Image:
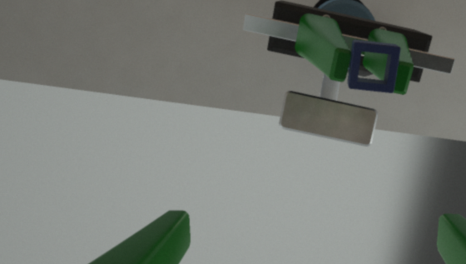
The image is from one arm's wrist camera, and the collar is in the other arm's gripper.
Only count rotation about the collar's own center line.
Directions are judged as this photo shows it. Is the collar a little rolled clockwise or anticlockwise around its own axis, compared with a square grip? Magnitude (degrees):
5.8° anticlockwise
